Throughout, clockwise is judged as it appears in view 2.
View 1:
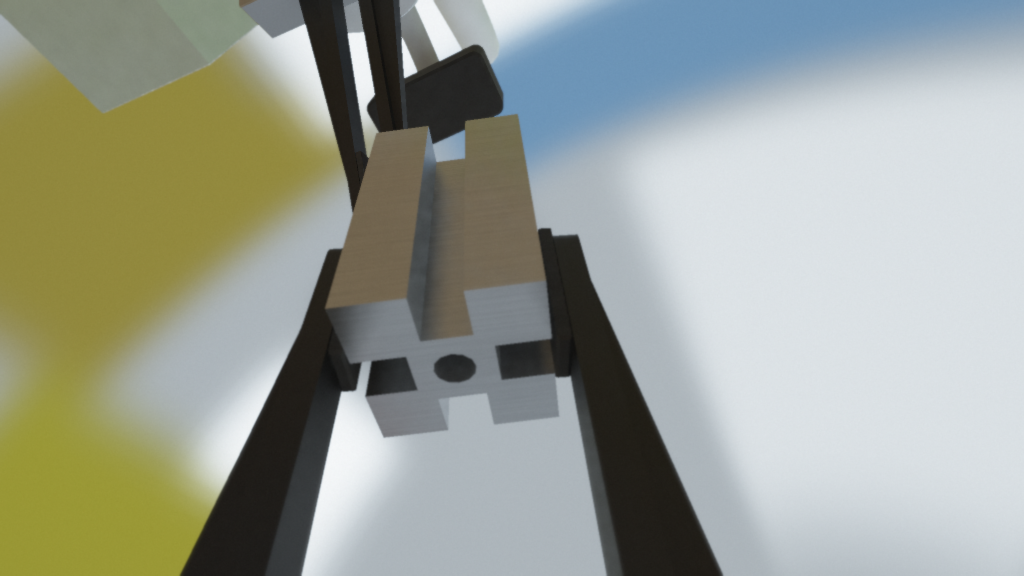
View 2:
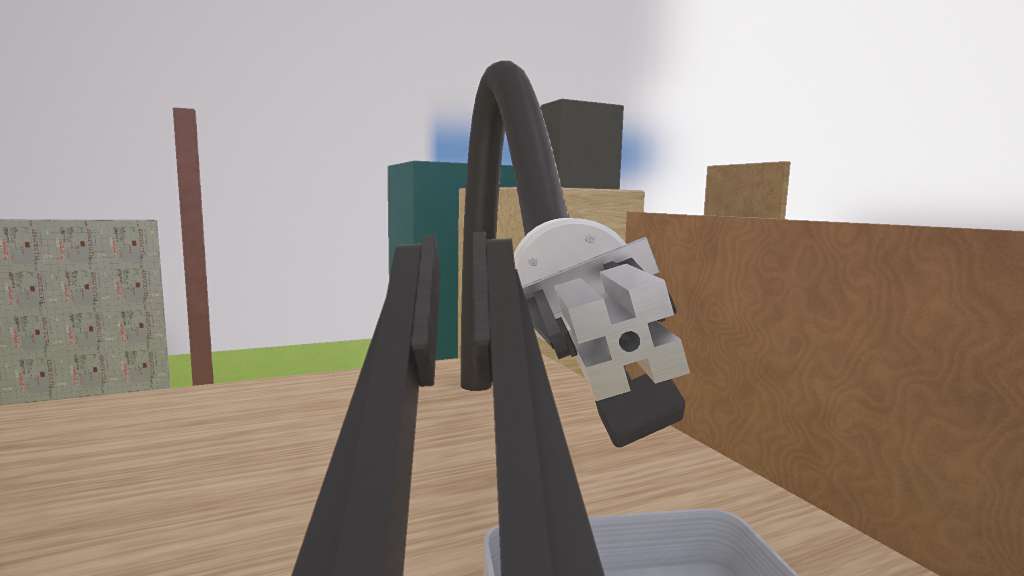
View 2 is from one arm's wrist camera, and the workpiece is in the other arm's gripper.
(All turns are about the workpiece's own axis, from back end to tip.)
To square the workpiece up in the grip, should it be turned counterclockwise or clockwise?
counterclockwise
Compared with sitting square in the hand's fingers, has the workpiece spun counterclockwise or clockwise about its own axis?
clockwise
